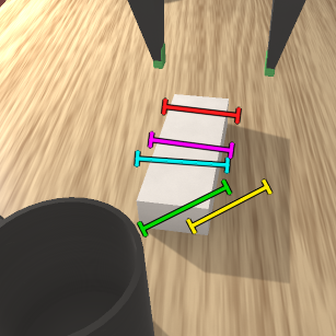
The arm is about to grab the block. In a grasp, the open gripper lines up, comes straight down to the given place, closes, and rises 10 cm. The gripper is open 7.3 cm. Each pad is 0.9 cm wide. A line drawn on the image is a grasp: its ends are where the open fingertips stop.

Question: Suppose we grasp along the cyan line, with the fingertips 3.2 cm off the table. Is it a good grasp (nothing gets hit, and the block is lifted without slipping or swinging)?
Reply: No
